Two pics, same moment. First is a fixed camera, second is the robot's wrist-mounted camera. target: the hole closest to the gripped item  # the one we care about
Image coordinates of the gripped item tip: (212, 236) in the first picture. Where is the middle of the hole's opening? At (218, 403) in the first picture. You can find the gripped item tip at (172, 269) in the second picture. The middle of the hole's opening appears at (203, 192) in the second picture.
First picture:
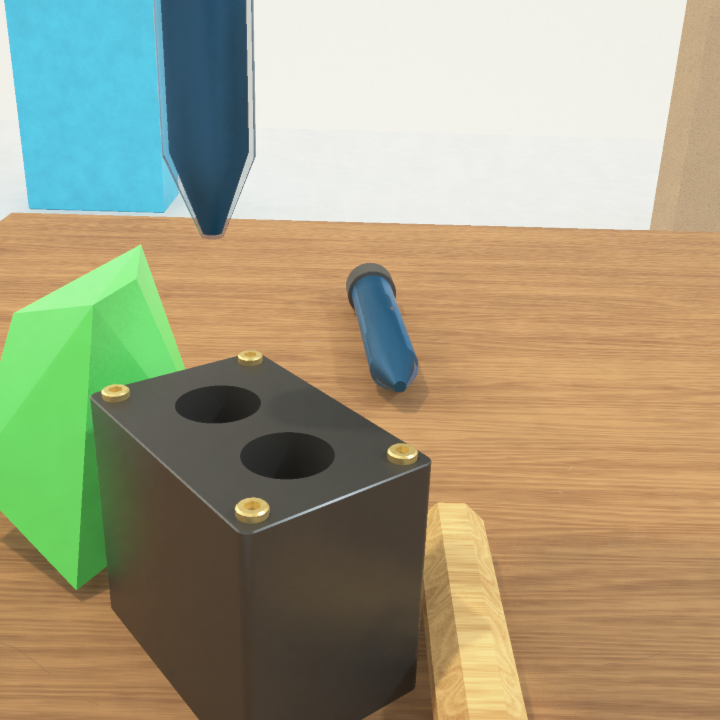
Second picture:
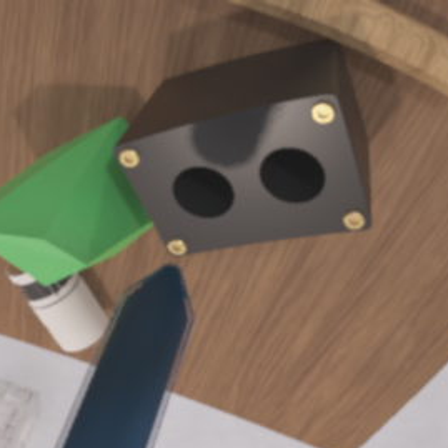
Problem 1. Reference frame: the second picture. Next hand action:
It's lined up and straight, so guide it straight in.
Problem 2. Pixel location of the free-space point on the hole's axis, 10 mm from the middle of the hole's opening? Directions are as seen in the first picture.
(216, 367)
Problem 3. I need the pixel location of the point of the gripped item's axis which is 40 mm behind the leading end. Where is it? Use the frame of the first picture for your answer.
(205, 55)
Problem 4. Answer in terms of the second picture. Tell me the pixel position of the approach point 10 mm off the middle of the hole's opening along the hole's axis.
(197, 208)
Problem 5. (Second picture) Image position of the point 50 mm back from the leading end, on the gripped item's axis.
(121, 403)
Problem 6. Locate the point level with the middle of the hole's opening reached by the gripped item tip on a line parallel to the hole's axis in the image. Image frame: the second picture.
(203, 192)
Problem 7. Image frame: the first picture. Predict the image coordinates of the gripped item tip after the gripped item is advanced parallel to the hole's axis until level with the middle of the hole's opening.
(218, 403)
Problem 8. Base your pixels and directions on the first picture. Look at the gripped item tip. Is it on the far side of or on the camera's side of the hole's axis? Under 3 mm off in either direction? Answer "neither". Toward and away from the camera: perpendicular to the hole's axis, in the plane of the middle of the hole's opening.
neither
